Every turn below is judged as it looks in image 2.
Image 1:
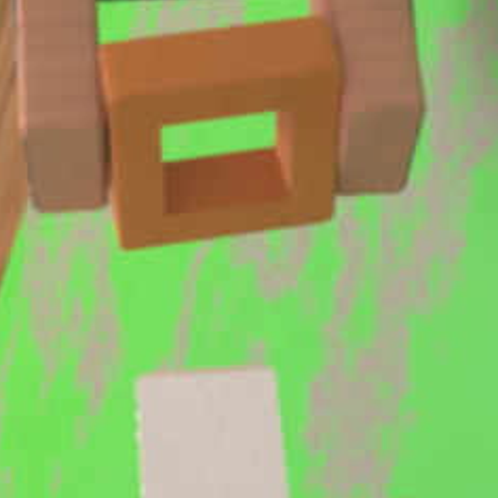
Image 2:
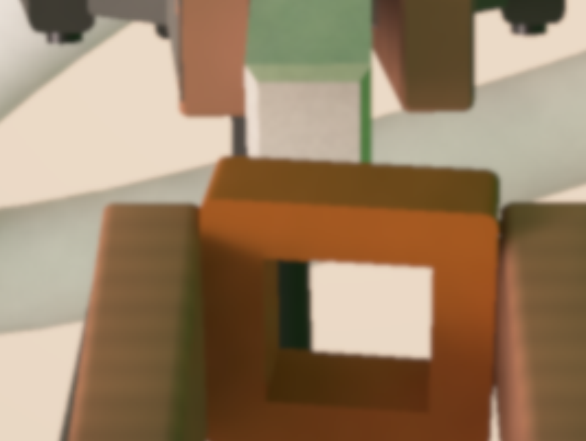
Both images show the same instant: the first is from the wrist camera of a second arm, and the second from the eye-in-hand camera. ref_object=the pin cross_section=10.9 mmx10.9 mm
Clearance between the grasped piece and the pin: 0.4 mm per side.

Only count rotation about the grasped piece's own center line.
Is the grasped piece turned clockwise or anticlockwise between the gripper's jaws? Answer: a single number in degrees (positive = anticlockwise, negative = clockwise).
0
